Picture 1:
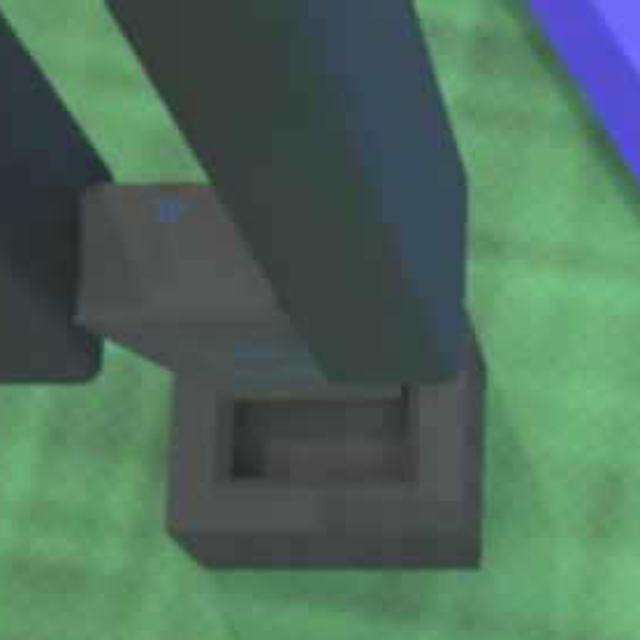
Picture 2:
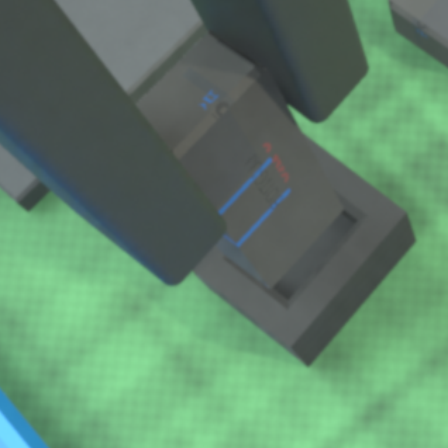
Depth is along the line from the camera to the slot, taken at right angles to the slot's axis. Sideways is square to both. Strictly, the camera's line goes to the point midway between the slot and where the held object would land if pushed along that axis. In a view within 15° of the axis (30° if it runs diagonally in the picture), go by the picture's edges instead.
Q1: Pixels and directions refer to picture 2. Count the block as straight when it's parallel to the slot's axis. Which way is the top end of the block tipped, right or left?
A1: It's tipped left.

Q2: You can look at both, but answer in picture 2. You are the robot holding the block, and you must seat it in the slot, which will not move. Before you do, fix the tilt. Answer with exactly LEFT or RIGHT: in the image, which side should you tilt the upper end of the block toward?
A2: RIGHT

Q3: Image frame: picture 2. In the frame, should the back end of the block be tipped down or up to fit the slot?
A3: down

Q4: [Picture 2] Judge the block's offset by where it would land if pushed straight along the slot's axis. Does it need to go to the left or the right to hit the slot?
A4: left

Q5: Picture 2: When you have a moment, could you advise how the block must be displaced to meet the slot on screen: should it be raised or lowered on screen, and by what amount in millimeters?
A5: Raised, 3.6 mm

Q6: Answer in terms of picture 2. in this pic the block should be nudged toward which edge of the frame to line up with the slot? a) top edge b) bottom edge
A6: a
